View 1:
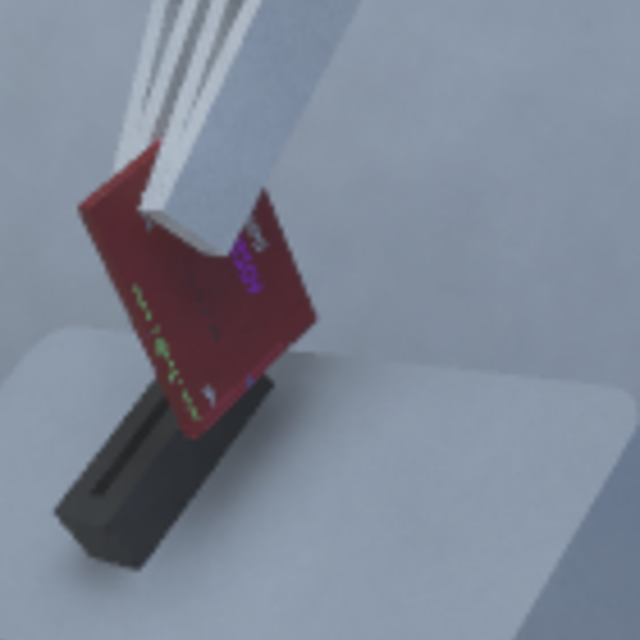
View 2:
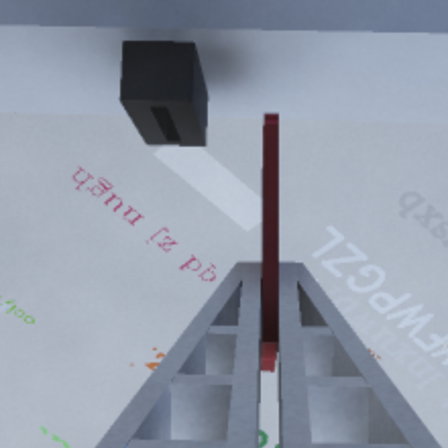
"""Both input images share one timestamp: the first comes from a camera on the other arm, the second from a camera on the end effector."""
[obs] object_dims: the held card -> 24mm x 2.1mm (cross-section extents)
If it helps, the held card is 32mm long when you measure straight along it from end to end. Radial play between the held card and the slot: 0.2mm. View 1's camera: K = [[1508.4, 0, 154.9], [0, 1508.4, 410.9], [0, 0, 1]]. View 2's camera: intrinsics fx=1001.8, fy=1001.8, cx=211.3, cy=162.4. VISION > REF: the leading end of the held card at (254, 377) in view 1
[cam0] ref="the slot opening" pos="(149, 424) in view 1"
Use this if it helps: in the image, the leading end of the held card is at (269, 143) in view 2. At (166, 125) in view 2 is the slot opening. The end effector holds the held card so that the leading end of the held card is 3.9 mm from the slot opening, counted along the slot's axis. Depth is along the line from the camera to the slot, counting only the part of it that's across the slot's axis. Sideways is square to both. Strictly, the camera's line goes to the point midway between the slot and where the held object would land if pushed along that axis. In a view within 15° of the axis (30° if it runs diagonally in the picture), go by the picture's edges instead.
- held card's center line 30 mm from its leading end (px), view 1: (160, 162)
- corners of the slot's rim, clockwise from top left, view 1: (194, 355), (207, 356), (101, 497), (88, 494)
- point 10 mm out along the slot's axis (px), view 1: (109, 370)
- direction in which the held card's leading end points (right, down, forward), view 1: [0.38, 0.78, 0.50]
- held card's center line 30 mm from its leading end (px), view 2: (269, 344)
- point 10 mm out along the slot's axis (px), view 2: (164, 188)
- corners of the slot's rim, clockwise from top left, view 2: (149, 106), (167, 107), (181, 141), (166, 141)
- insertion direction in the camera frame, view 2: [0.04, -0.98, 0.18]
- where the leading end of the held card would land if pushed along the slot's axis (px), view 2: (270, 118)
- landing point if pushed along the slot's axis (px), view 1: (268, 399)
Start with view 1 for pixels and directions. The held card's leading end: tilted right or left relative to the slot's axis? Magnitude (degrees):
left, 9 deg
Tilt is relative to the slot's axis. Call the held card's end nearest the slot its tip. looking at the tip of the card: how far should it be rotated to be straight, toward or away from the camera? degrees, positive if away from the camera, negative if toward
+4°
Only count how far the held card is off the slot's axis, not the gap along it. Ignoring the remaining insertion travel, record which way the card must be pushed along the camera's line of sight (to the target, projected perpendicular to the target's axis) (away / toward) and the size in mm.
Away, 11 mm
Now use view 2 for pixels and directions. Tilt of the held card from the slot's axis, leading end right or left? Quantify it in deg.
left, 1 deg
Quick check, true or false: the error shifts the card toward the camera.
True
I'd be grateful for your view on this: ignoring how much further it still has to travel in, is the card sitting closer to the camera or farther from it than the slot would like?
closer
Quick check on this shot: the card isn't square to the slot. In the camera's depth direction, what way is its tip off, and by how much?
Away from the camera, 10°
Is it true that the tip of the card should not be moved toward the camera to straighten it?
No
